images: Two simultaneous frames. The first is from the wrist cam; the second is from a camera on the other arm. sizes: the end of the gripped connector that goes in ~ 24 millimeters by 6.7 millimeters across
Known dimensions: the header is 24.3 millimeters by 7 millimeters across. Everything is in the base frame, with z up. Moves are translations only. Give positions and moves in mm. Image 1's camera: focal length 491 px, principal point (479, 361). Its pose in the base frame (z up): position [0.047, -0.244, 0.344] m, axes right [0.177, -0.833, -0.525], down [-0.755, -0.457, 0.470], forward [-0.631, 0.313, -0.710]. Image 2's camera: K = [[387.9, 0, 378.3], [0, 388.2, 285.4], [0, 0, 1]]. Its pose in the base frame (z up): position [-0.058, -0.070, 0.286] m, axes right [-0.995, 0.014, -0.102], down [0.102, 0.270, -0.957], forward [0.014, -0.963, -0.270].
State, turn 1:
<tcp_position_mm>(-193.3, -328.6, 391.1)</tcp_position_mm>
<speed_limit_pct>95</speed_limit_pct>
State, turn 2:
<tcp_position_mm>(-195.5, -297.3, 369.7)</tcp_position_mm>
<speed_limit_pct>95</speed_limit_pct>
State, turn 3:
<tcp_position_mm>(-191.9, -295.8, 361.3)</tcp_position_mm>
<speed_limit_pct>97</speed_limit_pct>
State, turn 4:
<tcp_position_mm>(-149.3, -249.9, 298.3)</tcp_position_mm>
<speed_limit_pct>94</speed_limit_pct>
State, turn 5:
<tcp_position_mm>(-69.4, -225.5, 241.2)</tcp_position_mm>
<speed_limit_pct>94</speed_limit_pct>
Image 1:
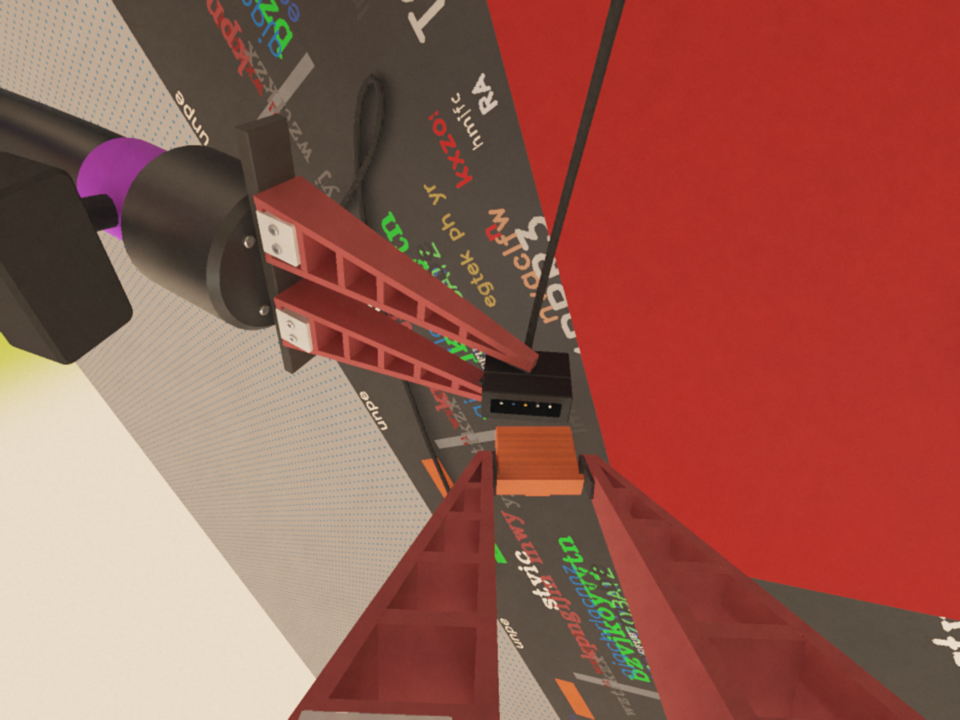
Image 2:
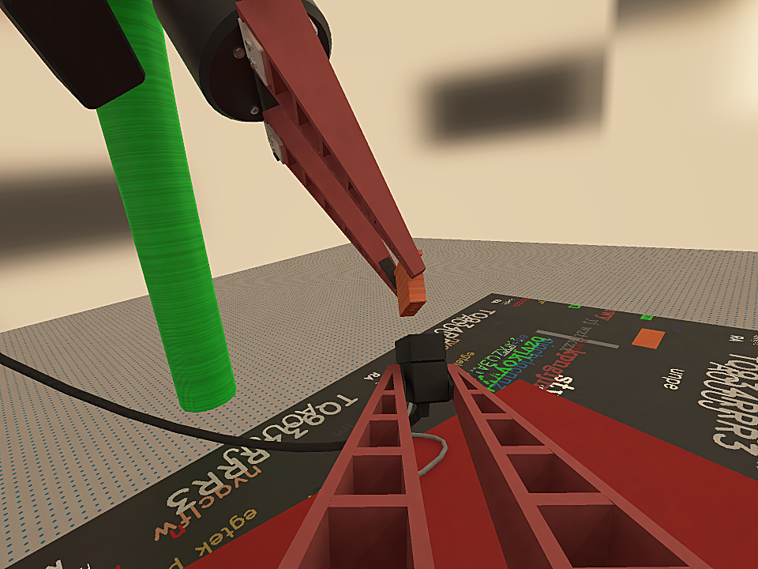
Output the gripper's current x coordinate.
-69.4 mm
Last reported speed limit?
94%
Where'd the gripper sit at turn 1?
(-193.3, -328.6, 391.1)
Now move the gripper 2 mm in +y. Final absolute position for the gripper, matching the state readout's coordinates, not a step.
(-69.4, -223.5, 241.2)
